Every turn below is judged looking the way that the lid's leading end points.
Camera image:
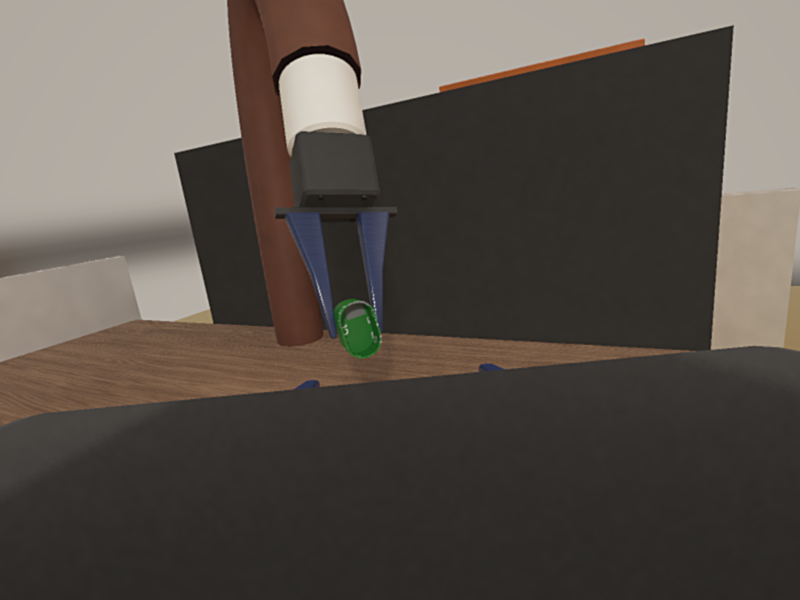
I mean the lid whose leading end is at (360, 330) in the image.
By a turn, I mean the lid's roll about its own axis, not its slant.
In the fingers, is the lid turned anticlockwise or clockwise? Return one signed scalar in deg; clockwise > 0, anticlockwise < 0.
14
